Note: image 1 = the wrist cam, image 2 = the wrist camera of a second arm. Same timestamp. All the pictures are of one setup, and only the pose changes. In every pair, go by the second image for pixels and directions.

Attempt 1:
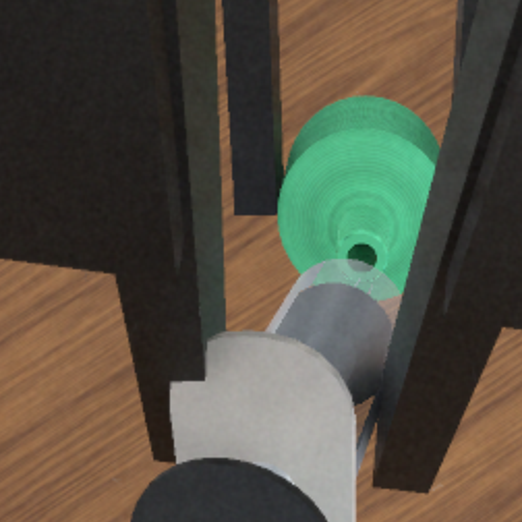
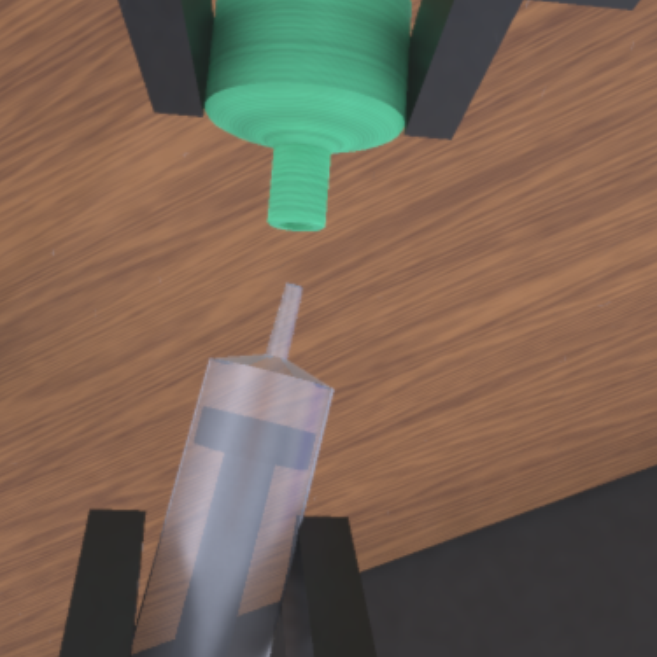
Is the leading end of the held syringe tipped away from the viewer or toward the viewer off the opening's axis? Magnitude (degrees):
away, 2°
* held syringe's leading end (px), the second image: [294, 285]
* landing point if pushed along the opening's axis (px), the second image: [299, 227]

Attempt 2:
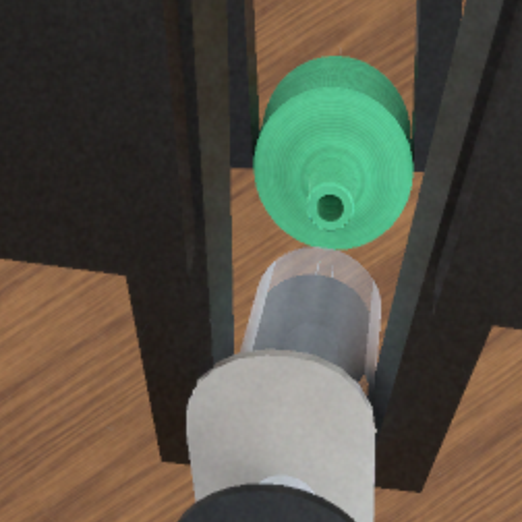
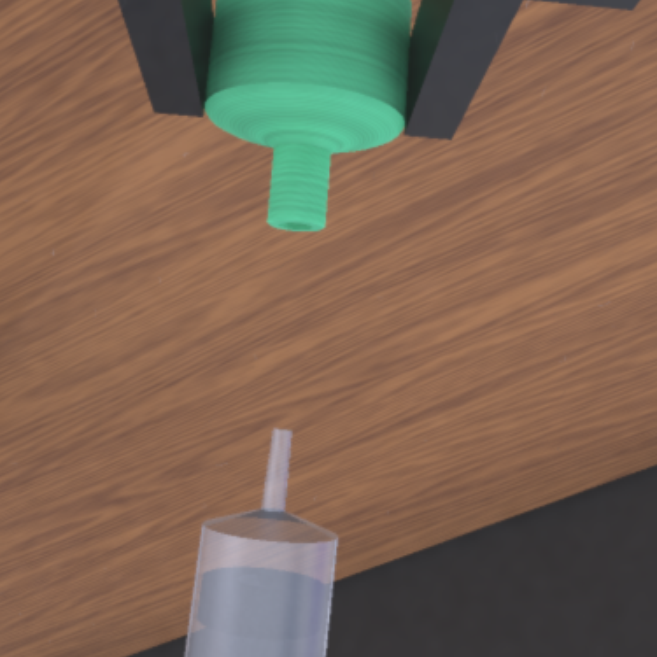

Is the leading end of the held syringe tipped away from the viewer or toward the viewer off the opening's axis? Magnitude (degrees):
0°
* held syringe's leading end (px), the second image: [282, 429]
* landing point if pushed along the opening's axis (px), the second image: [299, 223]
